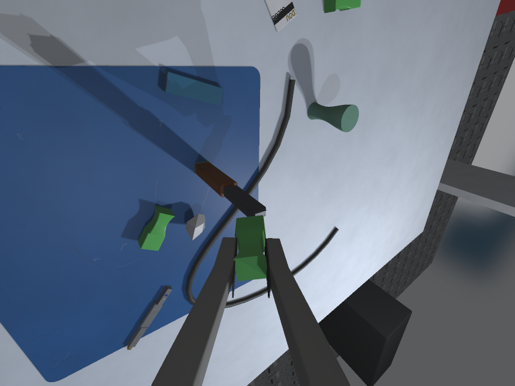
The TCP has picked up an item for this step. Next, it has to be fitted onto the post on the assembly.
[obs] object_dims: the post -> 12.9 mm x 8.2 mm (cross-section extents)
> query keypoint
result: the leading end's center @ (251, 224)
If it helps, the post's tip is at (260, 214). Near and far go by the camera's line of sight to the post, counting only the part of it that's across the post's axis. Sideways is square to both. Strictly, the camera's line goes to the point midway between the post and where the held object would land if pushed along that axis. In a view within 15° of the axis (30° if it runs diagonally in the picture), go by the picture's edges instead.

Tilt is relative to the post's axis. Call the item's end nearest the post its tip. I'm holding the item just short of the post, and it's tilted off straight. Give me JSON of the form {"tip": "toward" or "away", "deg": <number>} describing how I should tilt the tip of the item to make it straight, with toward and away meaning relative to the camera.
{"tip": "toward", "deg": 24}

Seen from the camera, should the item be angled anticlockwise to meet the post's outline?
No
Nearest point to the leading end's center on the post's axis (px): (266, 220)
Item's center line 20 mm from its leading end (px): (251, 243)

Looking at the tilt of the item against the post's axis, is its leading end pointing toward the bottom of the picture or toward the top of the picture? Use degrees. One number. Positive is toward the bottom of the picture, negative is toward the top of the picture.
-23

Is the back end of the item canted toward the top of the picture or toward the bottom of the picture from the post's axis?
Down

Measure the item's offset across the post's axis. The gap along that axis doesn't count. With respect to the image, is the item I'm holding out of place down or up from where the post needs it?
down

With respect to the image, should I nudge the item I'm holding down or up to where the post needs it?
up
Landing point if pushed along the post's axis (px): (244, 219)
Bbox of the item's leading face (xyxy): [236, 214, 265, 234]
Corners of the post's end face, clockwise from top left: (253, 213), (266, 209), (265, 216), (253, 220)
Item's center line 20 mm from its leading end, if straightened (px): (268, 240)

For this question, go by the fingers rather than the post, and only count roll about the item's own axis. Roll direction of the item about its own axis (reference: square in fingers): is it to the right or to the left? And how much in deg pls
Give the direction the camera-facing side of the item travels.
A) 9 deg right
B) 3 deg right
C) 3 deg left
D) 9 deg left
D

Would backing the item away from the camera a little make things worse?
No

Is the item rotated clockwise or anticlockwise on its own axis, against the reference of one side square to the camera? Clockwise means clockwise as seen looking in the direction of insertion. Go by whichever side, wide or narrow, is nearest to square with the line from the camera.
Anticlockwise
